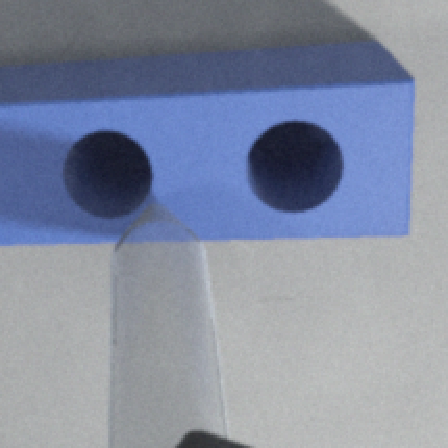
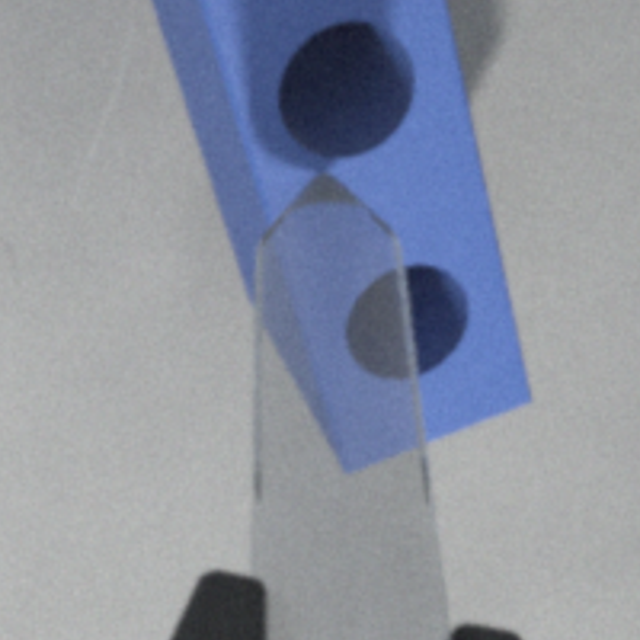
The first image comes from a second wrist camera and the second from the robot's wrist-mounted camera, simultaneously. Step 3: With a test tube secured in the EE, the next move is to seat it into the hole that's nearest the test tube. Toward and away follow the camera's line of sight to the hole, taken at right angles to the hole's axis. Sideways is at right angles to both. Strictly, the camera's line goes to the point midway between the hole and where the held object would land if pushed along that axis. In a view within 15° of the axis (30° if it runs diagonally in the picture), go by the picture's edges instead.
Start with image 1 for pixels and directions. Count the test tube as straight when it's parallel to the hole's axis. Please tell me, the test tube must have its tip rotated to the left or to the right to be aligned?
To the right.
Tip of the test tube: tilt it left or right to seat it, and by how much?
Right by 15°
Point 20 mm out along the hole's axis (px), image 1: (92, 198)
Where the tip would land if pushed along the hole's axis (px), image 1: (158, 206)
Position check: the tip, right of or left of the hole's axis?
Right
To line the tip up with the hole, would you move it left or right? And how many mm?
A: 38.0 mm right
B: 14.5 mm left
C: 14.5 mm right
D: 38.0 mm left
B
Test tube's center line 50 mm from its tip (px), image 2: (337, 412)
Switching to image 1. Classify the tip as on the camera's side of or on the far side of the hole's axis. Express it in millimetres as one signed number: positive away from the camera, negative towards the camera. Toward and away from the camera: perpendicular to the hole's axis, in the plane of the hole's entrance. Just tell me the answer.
1.3
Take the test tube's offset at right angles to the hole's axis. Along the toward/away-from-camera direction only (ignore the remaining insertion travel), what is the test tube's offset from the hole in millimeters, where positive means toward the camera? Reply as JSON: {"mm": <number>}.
{"mm": -1.3}
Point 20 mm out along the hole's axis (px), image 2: (391, 135)
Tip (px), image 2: (324, 187)
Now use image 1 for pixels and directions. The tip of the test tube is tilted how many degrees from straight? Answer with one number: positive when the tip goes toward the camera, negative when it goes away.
+12°
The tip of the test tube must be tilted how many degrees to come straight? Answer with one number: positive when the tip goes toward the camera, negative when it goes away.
-12°
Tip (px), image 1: (156, 212)
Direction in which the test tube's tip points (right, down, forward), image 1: [0.03, -0.61, 0.79]
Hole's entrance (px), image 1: (107, 175)
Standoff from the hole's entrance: 4.5 mm
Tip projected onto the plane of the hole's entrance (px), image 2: (315, 176)
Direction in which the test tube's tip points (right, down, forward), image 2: [0.03, -0.61, 0.79]
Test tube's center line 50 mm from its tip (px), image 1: (164, 358)
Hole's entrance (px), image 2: (347, 91)
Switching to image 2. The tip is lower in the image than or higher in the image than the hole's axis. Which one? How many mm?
Lower, 13.8 mm
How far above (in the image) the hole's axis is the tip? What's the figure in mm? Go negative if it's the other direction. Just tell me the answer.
-13.8
